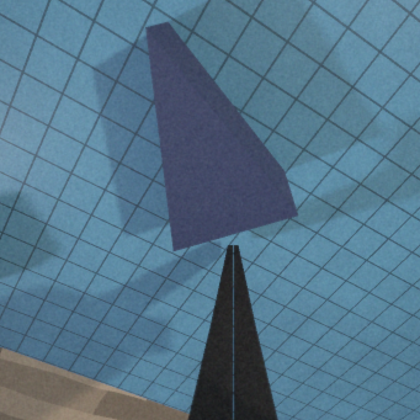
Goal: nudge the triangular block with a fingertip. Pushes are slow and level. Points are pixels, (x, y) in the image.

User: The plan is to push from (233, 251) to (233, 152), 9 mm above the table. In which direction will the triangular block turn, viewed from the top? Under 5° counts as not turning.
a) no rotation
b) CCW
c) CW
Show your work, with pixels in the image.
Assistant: In the image, it goes mostly up.
The center of mass is at (212, 155). Projected to the push's height, it's at (213, 147).
The push's line passes right of the center of mass.
Pushing up, right of the center of mass, turns it counterclockwise.
Answer: b
